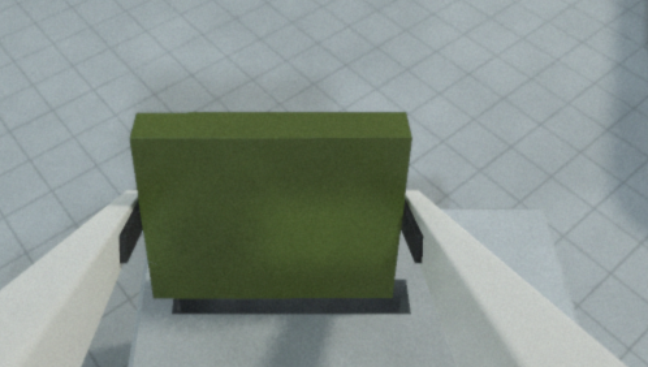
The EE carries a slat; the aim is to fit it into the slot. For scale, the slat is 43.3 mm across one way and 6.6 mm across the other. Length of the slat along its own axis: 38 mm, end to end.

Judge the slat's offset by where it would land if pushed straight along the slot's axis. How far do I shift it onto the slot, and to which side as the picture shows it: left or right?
3.4 mm to the right
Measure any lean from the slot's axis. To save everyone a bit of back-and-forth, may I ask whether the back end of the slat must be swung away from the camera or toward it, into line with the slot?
Toward
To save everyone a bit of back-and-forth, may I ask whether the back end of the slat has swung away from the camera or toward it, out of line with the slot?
Away
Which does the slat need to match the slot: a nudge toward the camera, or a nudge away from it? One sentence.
It needs a nudge toward the camera.
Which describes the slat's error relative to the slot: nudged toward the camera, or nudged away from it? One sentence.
It's nudged away from the camera.
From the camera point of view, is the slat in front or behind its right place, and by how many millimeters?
Behind, 0.6 mm
